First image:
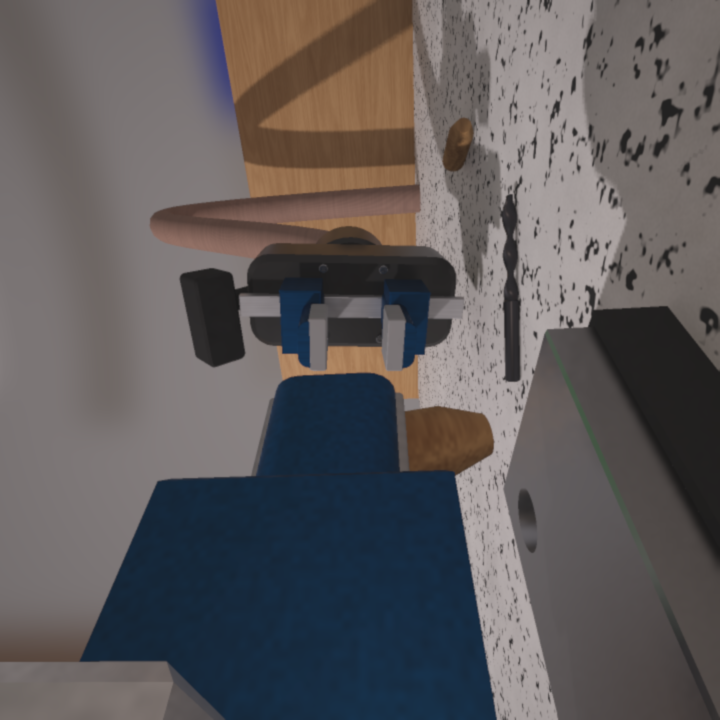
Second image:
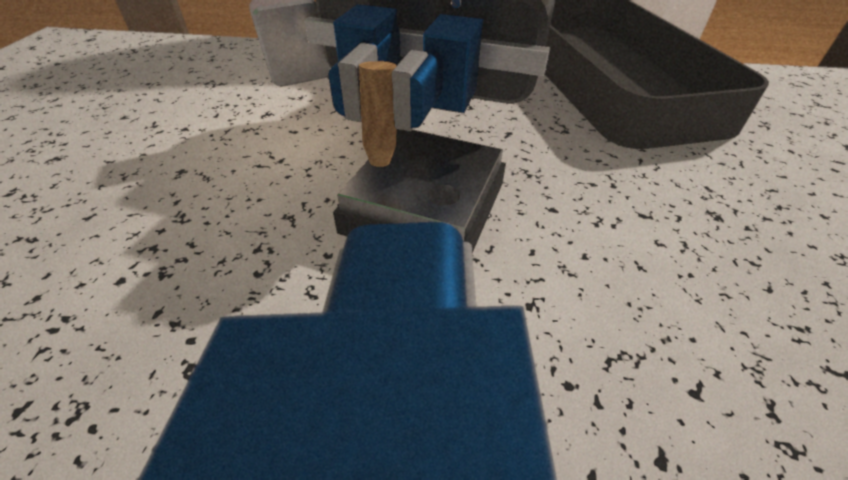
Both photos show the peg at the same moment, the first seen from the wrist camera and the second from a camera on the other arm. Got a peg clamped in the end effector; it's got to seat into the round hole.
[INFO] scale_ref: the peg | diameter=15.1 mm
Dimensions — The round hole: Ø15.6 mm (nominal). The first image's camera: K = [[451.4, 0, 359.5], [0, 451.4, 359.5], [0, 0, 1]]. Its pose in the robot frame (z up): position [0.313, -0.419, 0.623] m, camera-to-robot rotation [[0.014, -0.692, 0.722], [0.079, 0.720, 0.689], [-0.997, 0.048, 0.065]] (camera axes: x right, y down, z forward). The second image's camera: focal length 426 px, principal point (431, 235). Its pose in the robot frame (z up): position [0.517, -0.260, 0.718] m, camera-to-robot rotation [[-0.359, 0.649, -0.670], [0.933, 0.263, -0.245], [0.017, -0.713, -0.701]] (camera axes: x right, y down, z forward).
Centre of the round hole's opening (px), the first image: (527, 519)
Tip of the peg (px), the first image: (485, 434)
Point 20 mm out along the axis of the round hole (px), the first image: (446, 521)
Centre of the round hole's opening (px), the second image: (443, 194)
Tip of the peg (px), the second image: (379, 162)
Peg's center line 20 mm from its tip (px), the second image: (378, 119)
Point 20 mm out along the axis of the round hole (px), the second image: (445, 159)
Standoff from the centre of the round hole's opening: 12.9 mm
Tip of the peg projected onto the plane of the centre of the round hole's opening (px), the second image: (381, 184)
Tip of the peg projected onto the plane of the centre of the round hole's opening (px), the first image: (547, 431)

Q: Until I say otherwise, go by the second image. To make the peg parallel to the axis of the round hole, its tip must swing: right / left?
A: Right

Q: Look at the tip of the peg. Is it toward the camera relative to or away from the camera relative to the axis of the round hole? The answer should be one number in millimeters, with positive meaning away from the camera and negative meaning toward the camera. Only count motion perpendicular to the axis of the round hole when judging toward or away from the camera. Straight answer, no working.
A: 8.3

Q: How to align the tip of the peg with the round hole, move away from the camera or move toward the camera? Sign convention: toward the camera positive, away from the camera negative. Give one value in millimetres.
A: 8.3

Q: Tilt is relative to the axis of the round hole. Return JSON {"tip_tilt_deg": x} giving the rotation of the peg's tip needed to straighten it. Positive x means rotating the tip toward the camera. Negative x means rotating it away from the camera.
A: {"tip_tilt_deg": -10.8}

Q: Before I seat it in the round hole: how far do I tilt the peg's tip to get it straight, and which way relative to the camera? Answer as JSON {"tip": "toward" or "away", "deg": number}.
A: {"tip": "away", "deg": 10.8}

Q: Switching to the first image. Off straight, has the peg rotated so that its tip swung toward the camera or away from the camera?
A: Away from the camera

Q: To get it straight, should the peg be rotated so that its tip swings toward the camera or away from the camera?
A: Toward the camera
